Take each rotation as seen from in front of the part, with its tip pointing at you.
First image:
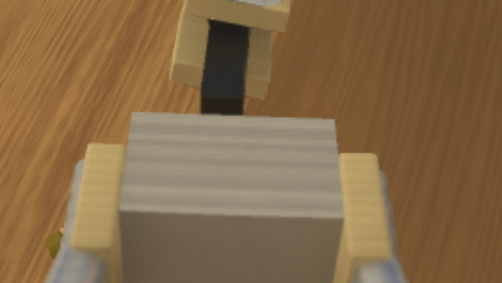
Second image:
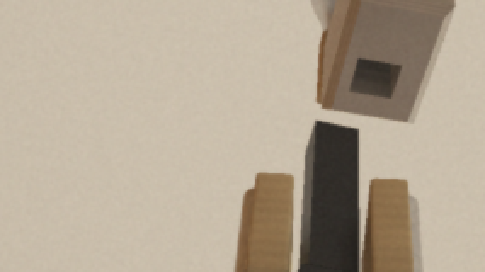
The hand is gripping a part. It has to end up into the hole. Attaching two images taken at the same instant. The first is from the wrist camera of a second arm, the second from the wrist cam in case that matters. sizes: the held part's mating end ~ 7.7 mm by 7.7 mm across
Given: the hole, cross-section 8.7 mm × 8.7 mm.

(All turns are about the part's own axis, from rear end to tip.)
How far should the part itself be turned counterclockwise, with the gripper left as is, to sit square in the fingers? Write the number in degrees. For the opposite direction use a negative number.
-12

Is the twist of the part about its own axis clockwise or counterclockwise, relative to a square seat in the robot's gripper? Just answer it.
counterclockwise
